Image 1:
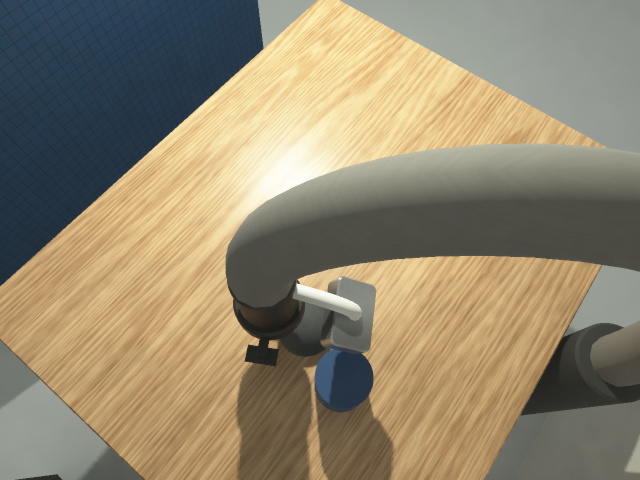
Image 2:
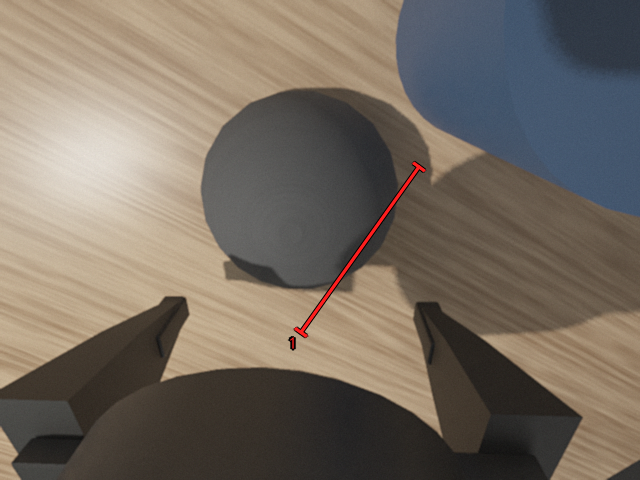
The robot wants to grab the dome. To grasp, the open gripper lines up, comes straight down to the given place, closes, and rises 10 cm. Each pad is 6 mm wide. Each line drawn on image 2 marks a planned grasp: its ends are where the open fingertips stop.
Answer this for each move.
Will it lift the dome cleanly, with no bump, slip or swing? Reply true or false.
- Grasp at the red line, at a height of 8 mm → false
